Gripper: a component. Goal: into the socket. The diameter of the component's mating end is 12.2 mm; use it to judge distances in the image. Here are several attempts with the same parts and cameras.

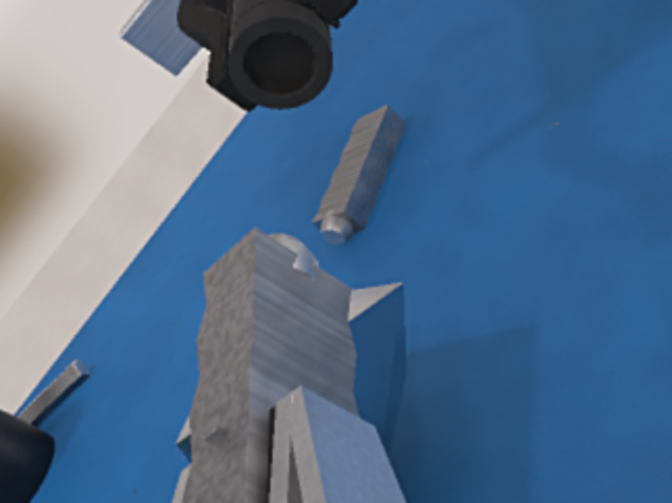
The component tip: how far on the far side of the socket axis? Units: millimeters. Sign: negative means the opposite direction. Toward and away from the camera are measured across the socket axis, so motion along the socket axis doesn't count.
0

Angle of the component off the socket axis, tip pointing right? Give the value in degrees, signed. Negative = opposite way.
0
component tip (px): (278, 256)
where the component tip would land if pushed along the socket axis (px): (280, 65)

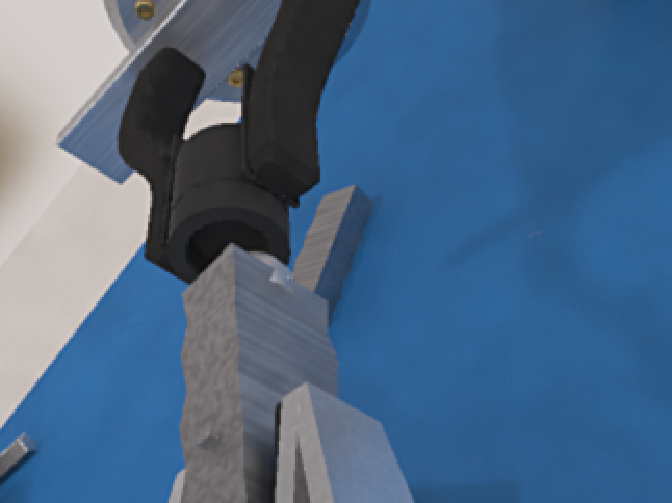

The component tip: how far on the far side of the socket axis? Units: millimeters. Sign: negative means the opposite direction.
-6

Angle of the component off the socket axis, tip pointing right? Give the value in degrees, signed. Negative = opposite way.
-3
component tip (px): (253, 274)
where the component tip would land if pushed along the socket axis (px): (254, 229)

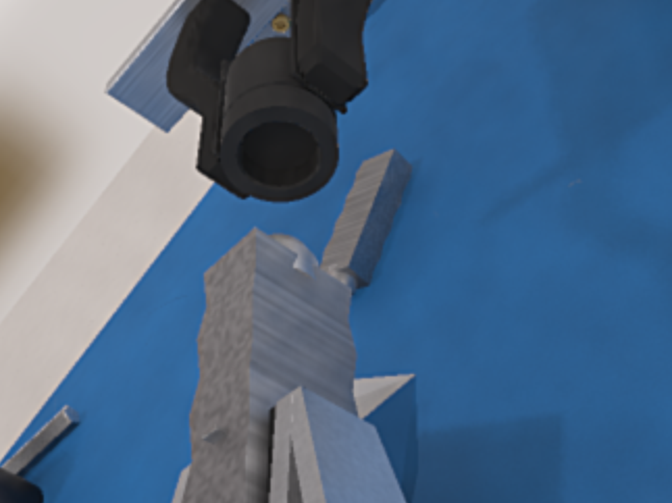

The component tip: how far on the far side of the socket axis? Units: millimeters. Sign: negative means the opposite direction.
0

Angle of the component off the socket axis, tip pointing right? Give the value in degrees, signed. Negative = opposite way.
0
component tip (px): (278, 256)
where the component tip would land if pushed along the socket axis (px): (279, 154)

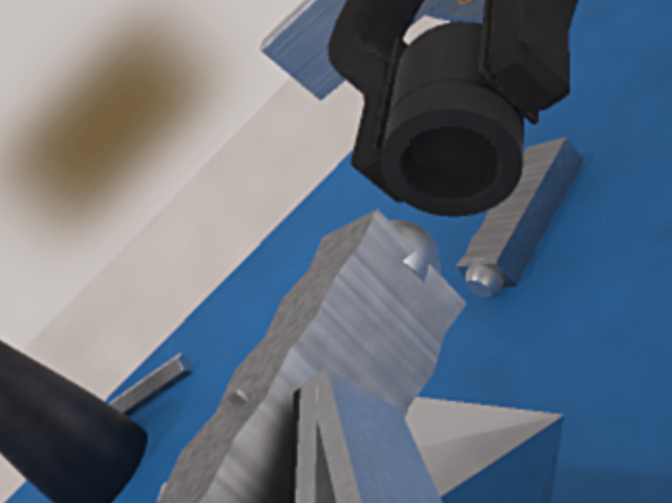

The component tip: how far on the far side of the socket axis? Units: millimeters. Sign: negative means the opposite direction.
5

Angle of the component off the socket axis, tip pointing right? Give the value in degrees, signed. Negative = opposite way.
15
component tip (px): (407, 244)
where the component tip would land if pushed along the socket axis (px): (416, 185)

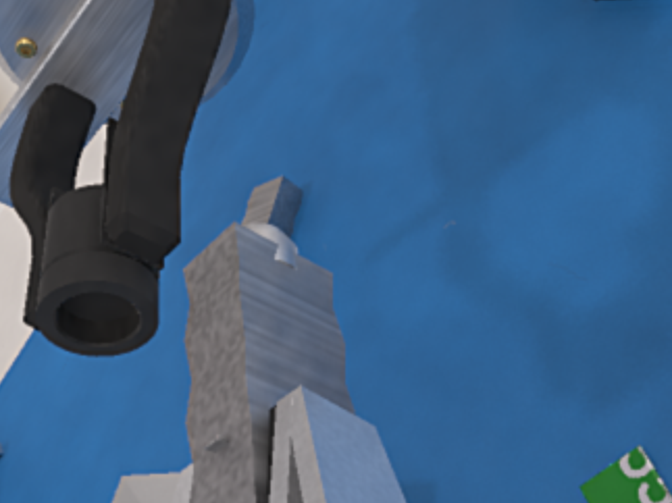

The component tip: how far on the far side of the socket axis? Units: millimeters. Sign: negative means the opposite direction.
-23

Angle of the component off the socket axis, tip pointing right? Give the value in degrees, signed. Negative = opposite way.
0
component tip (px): (256, 244)
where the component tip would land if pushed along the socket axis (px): (254, 222)

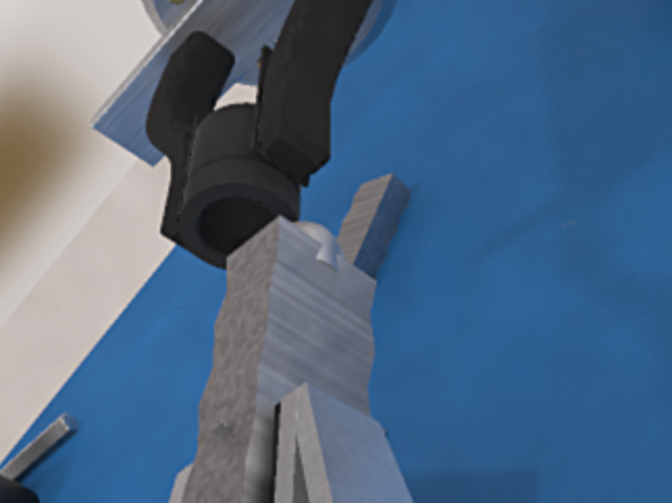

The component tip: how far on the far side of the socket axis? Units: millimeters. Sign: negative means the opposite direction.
-12

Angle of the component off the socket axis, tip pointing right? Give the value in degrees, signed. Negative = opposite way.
3
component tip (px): (304, 243)
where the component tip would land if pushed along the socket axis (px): (307, 179)
